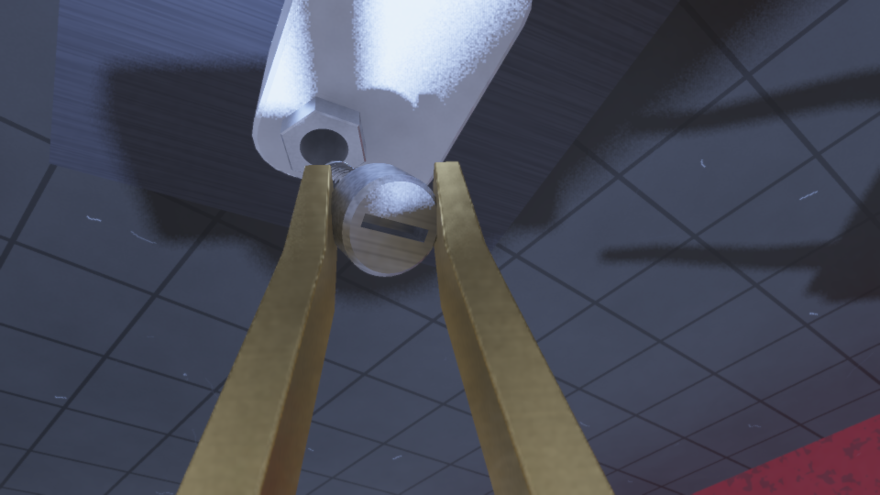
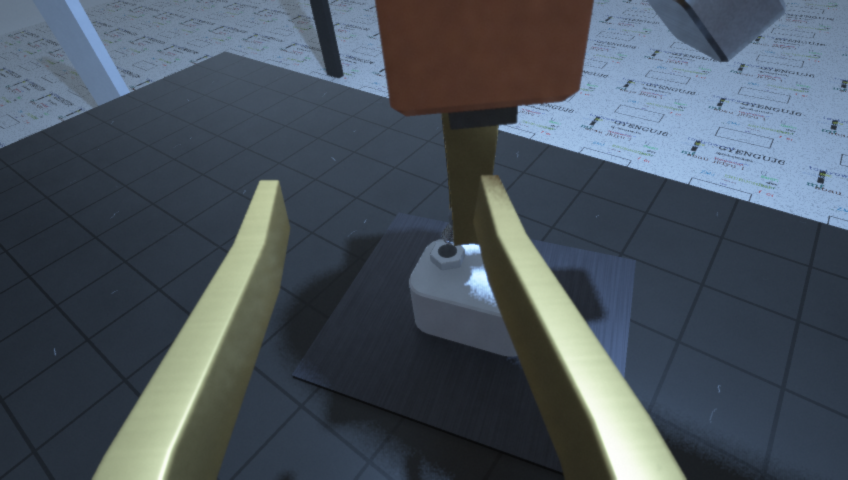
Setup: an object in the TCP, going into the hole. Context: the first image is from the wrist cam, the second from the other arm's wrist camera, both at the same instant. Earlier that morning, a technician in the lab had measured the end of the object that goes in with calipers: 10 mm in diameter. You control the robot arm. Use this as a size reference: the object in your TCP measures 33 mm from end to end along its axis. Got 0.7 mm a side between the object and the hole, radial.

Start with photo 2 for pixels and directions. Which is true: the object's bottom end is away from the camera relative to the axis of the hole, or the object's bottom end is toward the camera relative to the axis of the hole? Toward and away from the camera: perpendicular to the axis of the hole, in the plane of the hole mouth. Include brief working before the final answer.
Photo 2: tip at (449, 236), hole at (447, 250)
Photo 1: tip at (334, 182), hole at (324, 148)
Let g be the gap along the axis, d the offset away from photo 2's camera, and s the offset to the right in photo 2
s ≈ 1.5 mm
In photo 2 it looks 7.9 mm out along the axis: 0.71 g + 0.71 d = 7.9
In photo 1 it looks 2.8 mm across the axis (right is positive): -0.99 d - 0.12 s = 2.8
Solving: g = 14.1 mm, d = -3.0 mm
Final answer: toward
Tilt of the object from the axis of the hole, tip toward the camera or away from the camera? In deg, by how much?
away, 23°
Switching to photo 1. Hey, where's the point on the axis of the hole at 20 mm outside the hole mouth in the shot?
(320, 204)
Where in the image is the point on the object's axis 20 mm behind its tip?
(368, 207)
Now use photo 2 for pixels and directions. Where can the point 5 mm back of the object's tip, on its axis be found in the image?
(452, 233)
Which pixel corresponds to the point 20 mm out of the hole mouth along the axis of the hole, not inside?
(445, 225)
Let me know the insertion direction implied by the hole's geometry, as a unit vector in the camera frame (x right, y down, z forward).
[0.08, 0.72, 0.69]
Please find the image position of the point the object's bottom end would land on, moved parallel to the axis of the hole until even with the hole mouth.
(450, 254)
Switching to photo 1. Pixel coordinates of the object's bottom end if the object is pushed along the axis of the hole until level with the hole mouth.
(336, 143)
